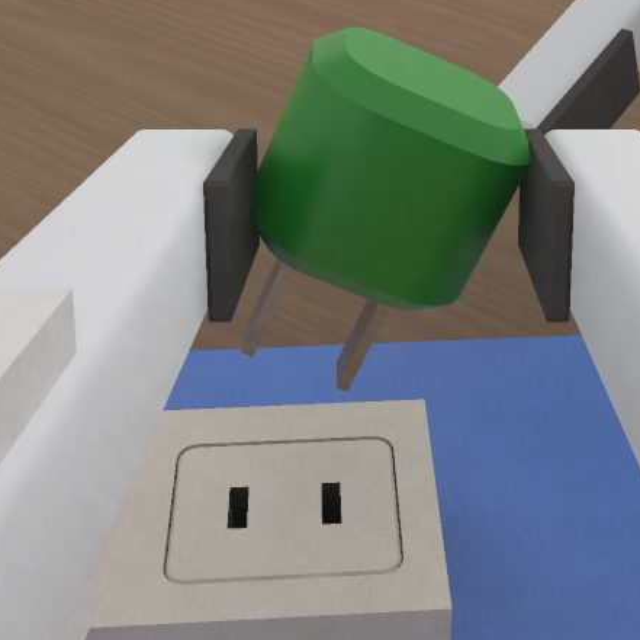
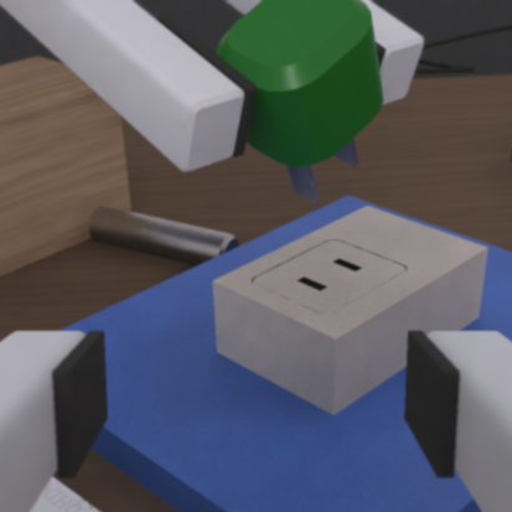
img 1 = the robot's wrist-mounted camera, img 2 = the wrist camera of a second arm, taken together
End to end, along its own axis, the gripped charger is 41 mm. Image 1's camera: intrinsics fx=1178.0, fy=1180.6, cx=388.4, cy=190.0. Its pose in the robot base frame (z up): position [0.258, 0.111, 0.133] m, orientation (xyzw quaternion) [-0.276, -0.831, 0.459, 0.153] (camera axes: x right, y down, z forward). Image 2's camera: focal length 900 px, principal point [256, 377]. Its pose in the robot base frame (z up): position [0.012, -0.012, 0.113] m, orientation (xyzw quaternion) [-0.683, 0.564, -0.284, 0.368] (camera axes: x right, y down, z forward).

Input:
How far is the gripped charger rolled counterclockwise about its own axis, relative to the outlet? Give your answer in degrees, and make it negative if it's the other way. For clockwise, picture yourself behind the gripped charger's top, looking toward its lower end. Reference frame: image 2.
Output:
-4
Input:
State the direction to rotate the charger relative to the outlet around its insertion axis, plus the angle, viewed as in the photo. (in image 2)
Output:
counterclockwise, 4°
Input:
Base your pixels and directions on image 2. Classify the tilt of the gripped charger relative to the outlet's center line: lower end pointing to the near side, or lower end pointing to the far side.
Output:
Far side
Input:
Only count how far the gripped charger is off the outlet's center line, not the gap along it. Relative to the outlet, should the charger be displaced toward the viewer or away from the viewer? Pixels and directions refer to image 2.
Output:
Away from the viewer
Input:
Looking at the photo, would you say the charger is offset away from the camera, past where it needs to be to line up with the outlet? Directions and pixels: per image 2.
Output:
No
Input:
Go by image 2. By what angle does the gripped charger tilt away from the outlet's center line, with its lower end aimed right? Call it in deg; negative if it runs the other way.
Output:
10
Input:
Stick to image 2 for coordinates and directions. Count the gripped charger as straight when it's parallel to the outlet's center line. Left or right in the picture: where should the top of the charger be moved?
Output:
Right
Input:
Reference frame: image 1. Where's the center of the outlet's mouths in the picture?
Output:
[284, 505]
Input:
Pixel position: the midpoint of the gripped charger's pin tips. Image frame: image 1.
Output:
[294, 361]
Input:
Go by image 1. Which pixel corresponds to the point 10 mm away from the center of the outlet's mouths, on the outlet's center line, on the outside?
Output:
[281, 451]
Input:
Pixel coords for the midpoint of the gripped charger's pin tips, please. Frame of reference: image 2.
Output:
[327, 178]
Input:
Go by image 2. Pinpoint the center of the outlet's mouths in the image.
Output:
[329, 274]
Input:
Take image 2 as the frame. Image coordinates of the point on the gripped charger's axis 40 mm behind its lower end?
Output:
[291, 26]
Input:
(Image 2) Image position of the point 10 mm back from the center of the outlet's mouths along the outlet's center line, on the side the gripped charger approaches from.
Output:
[330, 235]
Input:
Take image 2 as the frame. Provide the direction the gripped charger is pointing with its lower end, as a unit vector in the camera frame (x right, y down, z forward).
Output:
[0.23, 0.51, 0.83]
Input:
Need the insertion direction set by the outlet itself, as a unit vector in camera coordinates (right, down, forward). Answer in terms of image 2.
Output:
[0.03, 0.82, 0.57]
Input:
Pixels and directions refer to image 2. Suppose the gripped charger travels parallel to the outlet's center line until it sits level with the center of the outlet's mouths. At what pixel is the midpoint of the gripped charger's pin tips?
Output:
[325, 278]
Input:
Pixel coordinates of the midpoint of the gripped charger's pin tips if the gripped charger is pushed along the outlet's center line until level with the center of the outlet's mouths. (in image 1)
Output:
[302, 501]
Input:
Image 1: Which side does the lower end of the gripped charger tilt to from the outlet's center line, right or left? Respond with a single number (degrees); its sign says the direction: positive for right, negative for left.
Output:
-25
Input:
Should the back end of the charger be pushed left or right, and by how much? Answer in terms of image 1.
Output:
Left, 25°
